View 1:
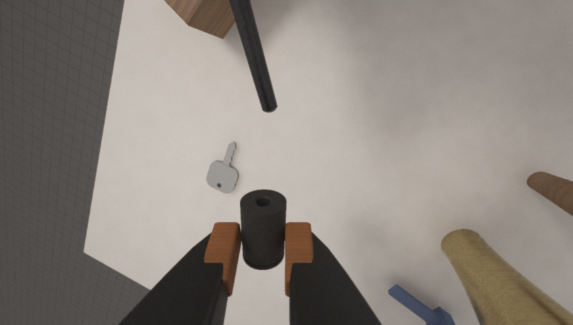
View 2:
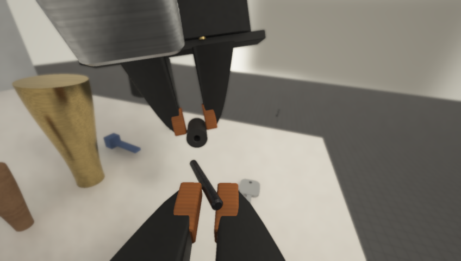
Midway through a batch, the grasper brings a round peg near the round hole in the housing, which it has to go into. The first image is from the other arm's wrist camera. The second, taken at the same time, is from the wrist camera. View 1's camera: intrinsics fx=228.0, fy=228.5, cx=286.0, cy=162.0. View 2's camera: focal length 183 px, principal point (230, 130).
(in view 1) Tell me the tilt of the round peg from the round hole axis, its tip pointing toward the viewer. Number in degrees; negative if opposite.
-11
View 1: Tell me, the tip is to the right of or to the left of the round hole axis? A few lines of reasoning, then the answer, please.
Tip at (270, 110), round hole at (263, 201)
Gap along the axis ≈ 30.2 mm
Pushed straight in, it lands at (269, 201)
Its miss has a component of 6.3 px to the right
Scale that way ≈ 3.01 px/mm
Offset = 6.3 / 3.01 = 2.1 mm
So: Right
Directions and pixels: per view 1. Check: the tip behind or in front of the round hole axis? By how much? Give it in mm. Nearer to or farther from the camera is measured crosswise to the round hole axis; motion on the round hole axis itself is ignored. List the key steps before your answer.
View 1: tip at (270, 110), round hole at (263, 201)
View 2: tip at (193, 162), round hole at (197, 138)
Let g be the gap along the axis, d the offset away from view 1's camera, and s the offset to the right in view 1
s ≈ 2.1 mm
In view 1 it looks 24.9 mm out along the axis: 0.83 g + 0.55 d - 0.01 s = 24.9
In view 2 it looks 14.1 mm out along the axis: 0.46 g + 0.85 d + 0.25 s = 14.1
Solving: g = 30.3 mm, d = -0.4 mm
So: In front, 0.4 mm
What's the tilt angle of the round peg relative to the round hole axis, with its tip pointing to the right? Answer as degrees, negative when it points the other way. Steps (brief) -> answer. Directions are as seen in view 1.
Tip at (270, 110)
20 mm back along its center line: (247, 30)
If it were straight, that would be at (271, 27)
The difference has a component of 23.0 px to the left
At about 4.25 px/mm, that's 23.0 / 4.25 = 5.4 mm
Its tail end leans asin(5.4 / 20) = 16° that way, so its tip points to the right
So: 16
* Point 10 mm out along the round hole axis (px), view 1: (263, 174)
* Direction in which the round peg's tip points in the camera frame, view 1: [0.22, 0.79, 0.57]
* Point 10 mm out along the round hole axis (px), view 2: (196, 145)
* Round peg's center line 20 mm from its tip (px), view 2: (201, 176)
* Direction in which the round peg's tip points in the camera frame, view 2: [-0.38, -0.17, 0.91]
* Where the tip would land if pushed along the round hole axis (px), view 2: (194, 139)
